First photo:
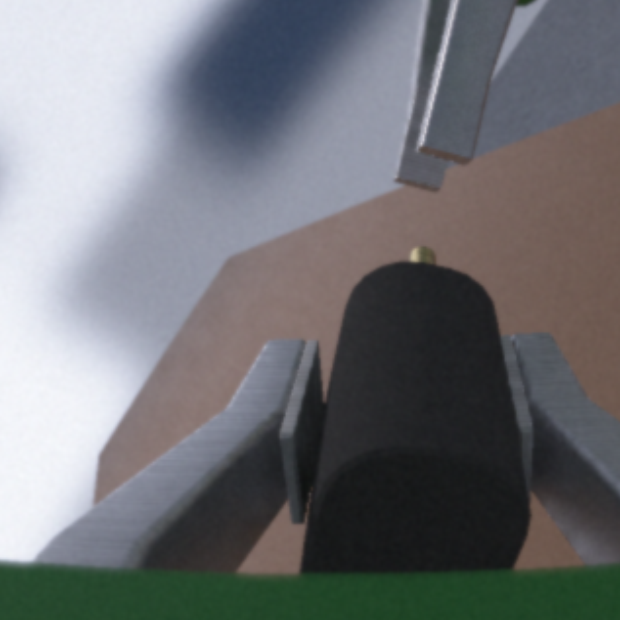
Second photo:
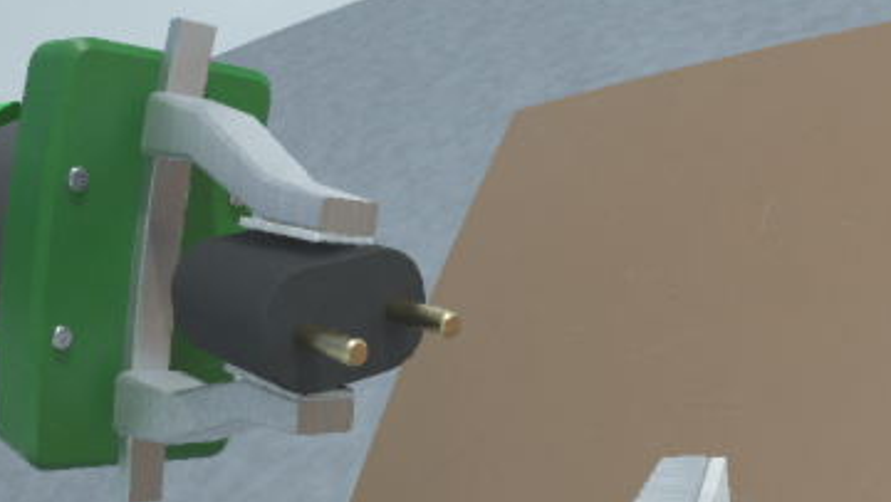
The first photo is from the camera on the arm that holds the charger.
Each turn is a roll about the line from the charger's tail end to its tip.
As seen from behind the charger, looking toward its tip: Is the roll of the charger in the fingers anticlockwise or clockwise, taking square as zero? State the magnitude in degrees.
clockwise, 15°
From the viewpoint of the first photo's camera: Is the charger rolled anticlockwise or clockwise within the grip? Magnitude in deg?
clockwise, 15°
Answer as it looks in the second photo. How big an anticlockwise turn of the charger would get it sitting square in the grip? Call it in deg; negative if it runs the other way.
-15
